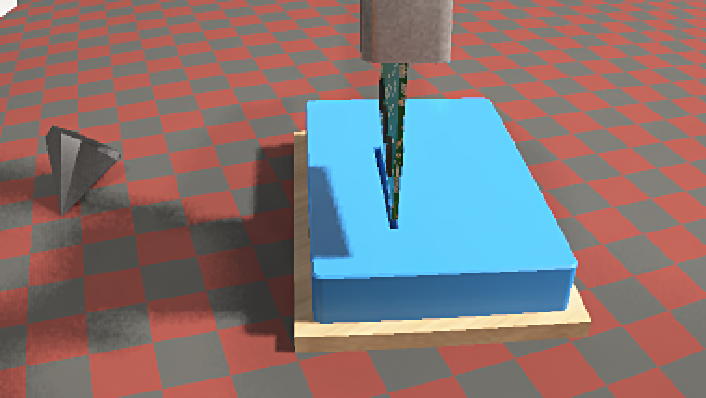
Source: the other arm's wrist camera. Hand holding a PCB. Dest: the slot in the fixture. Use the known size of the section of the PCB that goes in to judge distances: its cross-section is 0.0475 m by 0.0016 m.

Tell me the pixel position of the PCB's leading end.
(387, 163)
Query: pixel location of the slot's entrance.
(384, 183)
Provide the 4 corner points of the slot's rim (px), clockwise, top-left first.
(373, 146), (379, 146), (397, 227), (390, 228)
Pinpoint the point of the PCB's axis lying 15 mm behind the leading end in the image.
(389, 117)
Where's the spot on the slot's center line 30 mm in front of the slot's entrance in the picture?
(387, 92)
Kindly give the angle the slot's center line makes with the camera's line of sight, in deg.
59°
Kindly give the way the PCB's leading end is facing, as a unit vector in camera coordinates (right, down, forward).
[0.02, 0.76, 0.65]
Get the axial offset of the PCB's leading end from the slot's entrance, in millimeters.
15.3 mm
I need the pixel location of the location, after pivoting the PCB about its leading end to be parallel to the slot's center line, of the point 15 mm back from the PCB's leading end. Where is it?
(389, 114)
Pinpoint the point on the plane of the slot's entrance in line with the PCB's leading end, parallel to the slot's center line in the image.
(385, 210)
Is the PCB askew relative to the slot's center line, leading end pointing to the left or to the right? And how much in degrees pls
Left, 1°
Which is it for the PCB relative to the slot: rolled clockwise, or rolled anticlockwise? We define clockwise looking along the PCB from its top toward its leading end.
Clockwise
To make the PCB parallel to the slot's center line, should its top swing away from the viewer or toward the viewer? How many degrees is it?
Away, 8°
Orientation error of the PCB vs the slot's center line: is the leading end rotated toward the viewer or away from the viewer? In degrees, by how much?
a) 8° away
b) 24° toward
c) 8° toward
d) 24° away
a
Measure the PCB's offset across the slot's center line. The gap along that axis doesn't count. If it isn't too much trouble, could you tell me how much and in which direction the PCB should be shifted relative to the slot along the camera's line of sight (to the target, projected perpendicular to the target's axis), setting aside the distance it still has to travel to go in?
14.7 mm away from the camera
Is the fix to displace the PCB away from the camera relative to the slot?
Yes
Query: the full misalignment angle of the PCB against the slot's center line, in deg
8°
